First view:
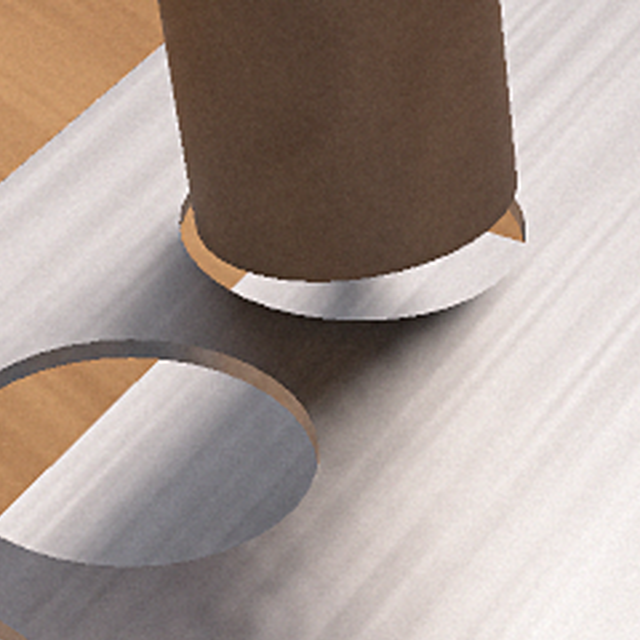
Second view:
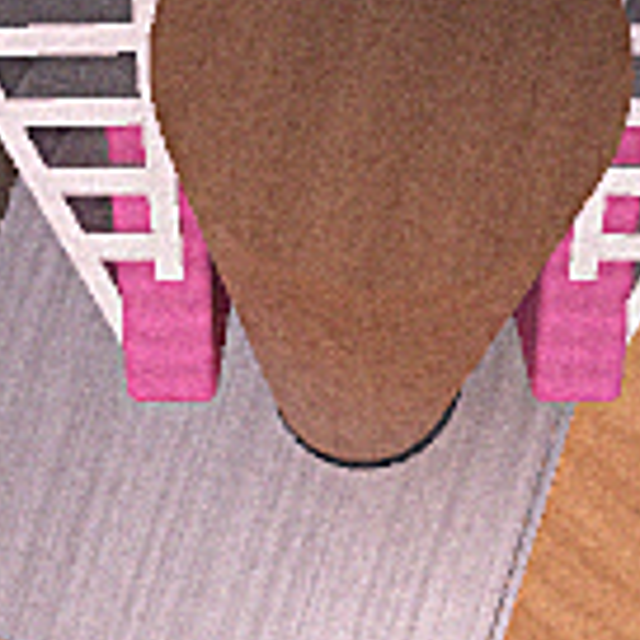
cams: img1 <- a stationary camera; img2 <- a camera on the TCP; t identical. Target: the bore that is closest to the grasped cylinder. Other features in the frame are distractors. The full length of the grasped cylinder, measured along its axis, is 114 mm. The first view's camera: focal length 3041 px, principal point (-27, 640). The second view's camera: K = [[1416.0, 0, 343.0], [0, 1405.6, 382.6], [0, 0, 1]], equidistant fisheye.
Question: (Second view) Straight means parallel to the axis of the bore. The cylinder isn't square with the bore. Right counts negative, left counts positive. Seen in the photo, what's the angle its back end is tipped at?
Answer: -10°
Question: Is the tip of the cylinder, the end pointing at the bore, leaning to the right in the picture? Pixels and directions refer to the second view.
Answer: No
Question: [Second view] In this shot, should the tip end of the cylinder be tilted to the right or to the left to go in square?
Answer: It should be tilted to the right.
